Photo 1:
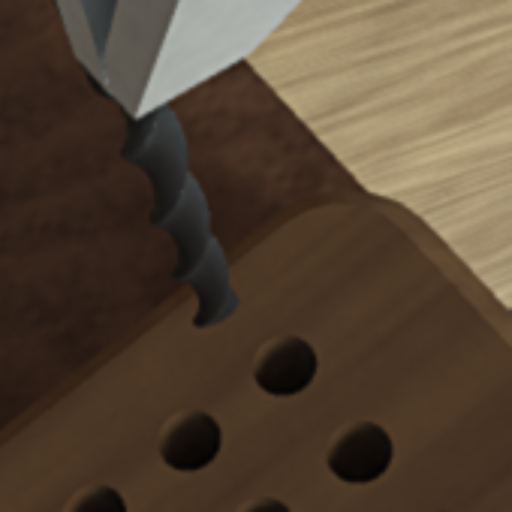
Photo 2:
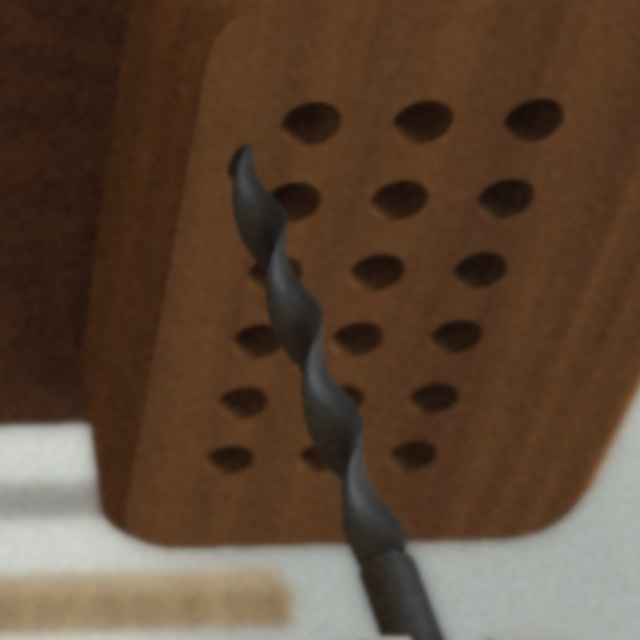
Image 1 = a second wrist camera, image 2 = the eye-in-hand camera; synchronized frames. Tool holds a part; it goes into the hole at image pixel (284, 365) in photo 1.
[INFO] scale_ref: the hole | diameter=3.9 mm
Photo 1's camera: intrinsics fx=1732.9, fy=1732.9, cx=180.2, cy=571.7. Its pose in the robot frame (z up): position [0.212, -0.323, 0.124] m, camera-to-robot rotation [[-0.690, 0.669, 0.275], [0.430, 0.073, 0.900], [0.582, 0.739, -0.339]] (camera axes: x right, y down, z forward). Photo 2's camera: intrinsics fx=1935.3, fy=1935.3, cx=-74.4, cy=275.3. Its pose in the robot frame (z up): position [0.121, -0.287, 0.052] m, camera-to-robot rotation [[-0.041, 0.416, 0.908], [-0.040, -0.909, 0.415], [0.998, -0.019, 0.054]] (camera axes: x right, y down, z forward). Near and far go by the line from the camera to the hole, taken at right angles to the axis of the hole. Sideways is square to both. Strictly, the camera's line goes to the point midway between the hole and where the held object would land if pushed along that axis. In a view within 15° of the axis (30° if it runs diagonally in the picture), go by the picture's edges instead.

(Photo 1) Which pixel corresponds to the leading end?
(215, 311)

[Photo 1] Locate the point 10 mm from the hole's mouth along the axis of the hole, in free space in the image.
(256, 296)

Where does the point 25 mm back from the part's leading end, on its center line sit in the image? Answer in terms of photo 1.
(144, 126)

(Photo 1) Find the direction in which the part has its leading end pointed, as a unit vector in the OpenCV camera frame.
[0.15, 0.19, 0.97]

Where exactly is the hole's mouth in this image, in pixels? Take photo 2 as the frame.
(310, 124)

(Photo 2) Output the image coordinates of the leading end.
(240, 161)

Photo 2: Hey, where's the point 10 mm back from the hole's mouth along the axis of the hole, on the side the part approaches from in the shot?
(341, 239)

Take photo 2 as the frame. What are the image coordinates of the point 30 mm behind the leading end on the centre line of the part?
(382, 555)

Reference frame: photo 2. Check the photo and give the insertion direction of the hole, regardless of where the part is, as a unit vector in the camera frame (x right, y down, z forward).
[-0.05, -0.75, 0.66]

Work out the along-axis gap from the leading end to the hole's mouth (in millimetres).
2.0 mm

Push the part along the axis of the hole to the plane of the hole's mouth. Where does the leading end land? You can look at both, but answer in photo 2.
(235, 139)

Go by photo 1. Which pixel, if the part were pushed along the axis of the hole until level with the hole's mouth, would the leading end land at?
(222, 324)

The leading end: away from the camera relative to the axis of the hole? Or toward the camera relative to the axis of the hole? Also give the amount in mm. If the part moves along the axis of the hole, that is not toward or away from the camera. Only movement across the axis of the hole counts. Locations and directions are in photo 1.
away, 4.2 mm

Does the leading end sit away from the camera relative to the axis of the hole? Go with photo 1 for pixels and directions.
yes

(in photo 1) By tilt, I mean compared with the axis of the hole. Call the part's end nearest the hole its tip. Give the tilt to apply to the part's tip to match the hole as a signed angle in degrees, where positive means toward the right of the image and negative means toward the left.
+1.6°

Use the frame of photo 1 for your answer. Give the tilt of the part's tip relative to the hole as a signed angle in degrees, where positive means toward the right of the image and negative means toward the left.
-1.6°

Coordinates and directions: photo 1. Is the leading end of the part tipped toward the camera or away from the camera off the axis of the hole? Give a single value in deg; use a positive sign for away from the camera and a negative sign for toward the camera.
5.3

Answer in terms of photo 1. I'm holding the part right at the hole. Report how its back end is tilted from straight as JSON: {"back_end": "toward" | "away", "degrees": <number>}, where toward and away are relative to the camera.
{"back_end": "toward", "degrees": 5.3}
